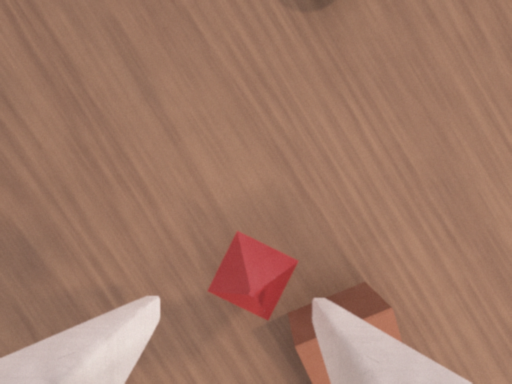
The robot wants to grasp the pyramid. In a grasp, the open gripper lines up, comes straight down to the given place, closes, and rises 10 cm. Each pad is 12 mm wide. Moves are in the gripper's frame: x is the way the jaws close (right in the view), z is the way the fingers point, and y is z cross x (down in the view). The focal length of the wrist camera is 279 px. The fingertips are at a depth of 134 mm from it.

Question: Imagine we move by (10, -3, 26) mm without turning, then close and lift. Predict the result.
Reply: The fingers miss it, and close on air.

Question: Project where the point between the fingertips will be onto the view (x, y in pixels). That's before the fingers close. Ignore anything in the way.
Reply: (257, 281)

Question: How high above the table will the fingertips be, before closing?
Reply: 32 mm
